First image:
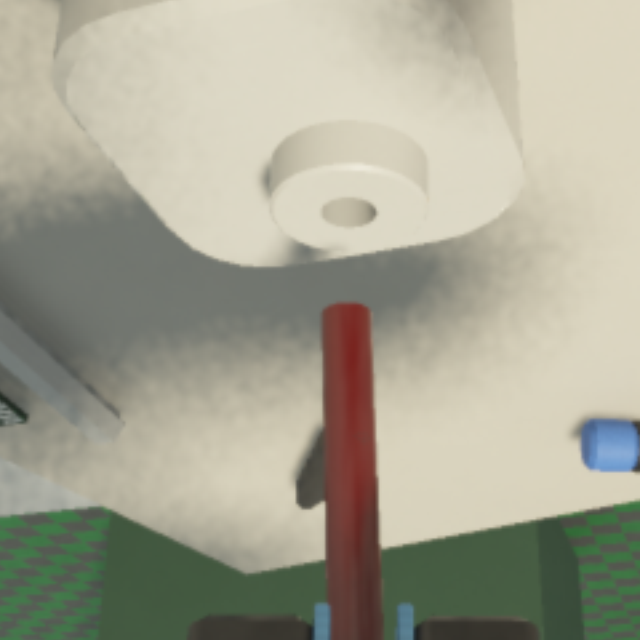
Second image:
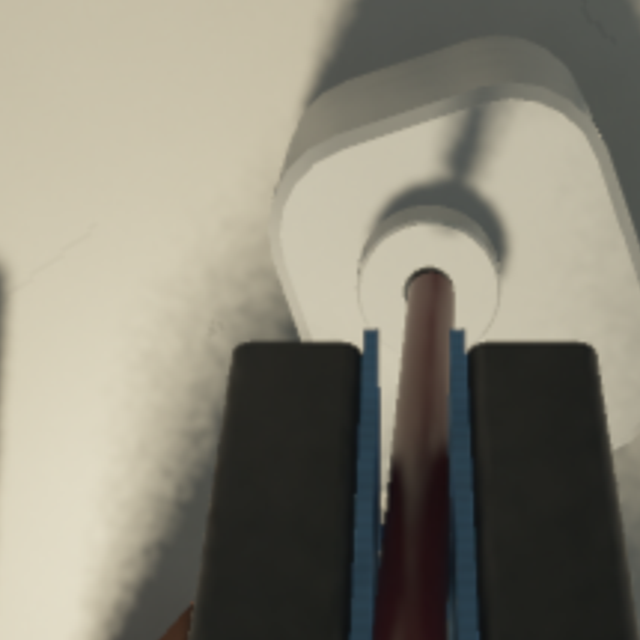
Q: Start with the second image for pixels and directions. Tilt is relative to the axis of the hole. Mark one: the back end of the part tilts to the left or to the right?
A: left

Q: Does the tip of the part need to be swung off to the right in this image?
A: No.

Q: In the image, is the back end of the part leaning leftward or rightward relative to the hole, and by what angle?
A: Leftward, 2.0°

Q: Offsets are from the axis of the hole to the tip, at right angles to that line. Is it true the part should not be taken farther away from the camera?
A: No

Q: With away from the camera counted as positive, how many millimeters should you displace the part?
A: 3.0 mm

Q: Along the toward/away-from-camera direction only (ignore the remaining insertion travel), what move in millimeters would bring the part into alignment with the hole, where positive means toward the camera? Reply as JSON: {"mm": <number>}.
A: {"mm": -3.0}
